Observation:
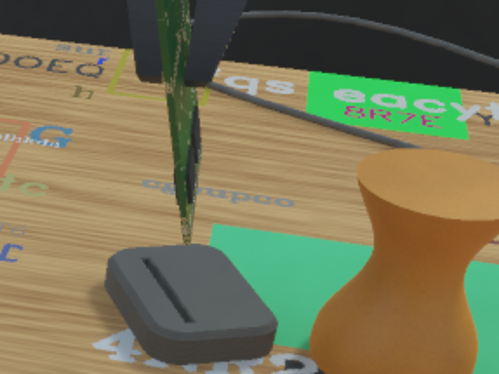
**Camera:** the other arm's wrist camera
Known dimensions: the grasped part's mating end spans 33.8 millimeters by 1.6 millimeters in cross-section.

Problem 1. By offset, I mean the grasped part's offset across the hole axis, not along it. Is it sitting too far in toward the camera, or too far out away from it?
Too far in toward the camera
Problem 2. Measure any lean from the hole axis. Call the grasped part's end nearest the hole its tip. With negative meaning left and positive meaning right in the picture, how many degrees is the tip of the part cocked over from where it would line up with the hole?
12°
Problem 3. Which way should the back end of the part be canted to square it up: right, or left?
It should be canted right.
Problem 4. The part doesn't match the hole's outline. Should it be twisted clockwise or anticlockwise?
anticlockwise
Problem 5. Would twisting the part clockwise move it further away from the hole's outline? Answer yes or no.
Yes
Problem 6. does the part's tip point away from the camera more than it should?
yes
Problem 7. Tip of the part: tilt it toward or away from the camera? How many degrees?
Toward, 18°
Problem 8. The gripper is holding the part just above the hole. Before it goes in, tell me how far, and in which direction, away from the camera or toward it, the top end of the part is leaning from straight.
18 degrees, toward the camera
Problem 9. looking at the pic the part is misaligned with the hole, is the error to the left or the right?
to the right
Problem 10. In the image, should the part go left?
Yes
